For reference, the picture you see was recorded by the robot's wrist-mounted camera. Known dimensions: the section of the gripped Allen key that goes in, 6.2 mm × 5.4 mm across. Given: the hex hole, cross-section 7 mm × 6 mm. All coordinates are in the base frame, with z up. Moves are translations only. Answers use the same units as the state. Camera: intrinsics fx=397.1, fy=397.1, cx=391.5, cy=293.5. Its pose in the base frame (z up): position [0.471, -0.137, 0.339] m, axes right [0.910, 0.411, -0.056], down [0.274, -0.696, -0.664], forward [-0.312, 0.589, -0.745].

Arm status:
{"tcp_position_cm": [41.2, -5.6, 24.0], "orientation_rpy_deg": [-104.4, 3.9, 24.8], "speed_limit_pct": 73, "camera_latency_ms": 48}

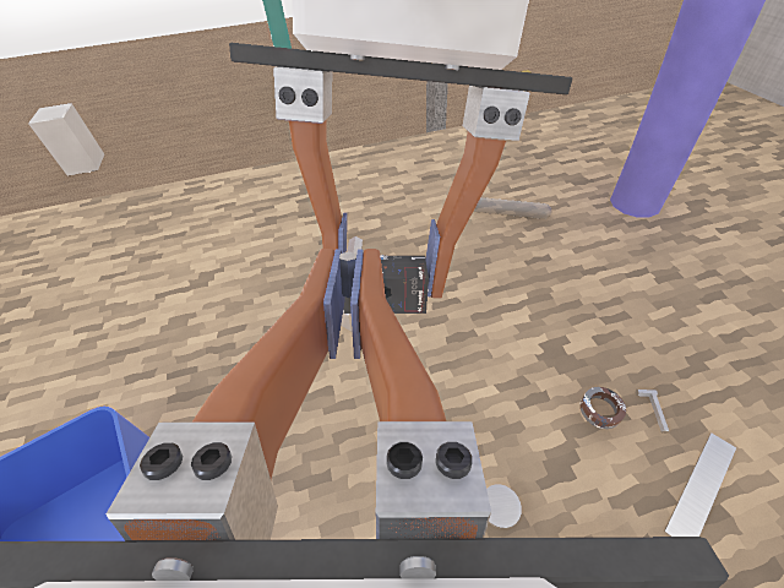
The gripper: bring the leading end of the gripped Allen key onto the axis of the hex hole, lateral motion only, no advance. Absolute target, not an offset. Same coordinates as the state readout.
[42.4, -5.8, 21.3]
